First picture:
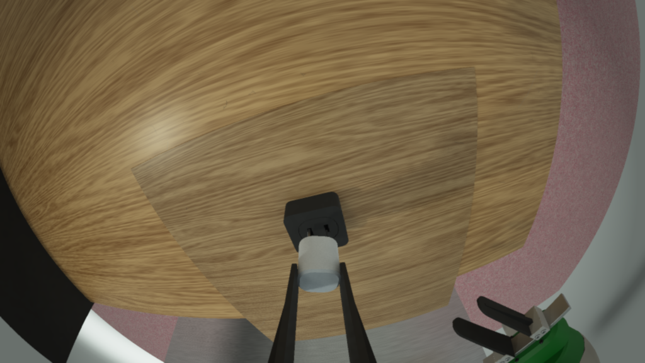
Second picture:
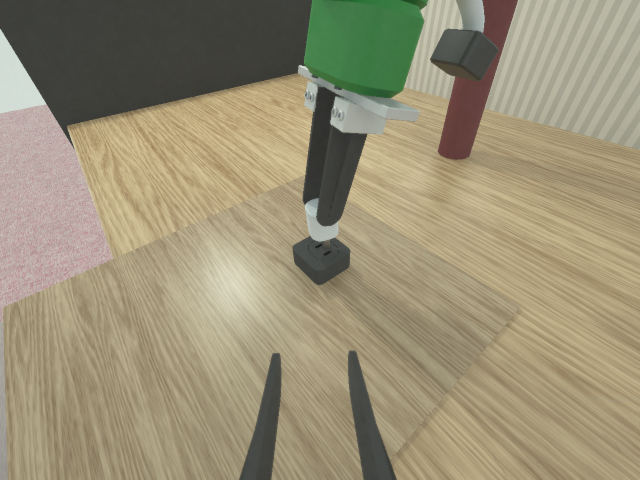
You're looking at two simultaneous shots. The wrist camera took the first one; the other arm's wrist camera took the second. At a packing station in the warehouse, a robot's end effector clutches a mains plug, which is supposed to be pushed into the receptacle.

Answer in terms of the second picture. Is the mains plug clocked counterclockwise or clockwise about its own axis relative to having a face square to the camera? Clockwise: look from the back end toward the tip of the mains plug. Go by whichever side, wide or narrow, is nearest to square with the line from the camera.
Counterclockwise
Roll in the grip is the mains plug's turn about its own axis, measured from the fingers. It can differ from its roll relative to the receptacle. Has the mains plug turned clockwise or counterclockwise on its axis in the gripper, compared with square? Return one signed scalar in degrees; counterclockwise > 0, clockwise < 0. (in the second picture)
-6
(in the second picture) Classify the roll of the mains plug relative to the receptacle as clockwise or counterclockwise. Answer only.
Clockwise
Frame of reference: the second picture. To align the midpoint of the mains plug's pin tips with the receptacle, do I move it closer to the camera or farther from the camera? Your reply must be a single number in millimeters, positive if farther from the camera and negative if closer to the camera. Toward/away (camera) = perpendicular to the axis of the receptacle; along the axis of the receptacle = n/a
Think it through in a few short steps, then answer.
The second picture: tip at (324, 244), receptacle at (323, 249)
The first picture: tip at (317, 232), receptacle at (318, 230)
Let g be the gap along the axis, d the offset away from the second picture's camera, and s the offset to the right in the second picture
s ≈ 1.7 mm
In the second picture it looks 4.6 mm out along the axis: 0.72 g + 0.69 d = 4.6
In the first picture it looks 1.2 mm out along the axis: 0.66 g - 0.32 d - 0.68 s = 1.2
Solving: g = 4.5 mm, d = 2.0 mm
Answer: -2.0
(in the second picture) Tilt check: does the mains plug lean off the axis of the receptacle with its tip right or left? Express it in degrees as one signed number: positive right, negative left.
3
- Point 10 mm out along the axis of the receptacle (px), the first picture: (319, 239)
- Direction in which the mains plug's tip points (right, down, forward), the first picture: [-0.04, -0.53, 0.85]
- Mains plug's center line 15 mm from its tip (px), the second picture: (323, 232)
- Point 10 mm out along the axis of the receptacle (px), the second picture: (322, 241)
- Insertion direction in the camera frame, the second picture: [0.04, 0.74, 0.67]
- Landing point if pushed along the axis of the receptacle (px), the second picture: (324, 247)
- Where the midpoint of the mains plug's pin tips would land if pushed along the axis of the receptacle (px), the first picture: (317, 228)
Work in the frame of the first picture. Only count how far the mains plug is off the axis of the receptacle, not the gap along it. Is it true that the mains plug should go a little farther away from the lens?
Yes
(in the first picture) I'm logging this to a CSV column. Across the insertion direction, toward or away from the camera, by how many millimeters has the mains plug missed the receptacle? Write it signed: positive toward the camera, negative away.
2.4
